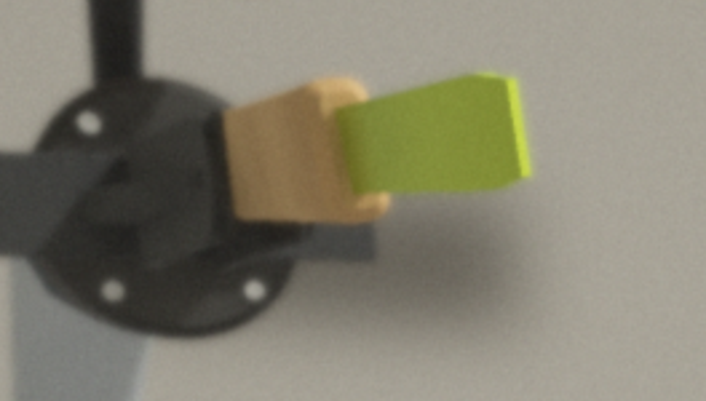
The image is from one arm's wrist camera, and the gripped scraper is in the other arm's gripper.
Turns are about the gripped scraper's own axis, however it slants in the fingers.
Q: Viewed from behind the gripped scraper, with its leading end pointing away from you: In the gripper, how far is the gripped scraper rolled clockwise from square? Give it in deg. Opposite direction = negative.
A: 9

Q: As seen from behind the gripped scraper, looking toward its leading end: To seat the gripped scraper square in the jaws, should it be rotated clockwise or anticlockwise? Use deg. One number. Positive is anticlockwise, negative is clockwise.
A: 9

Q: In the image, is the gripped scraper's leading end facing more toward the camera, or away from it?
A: toward

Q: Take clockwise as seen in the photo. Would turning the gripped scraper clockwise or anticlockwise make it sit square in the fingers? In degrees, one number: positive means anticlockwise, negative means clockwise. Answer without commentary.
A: -9
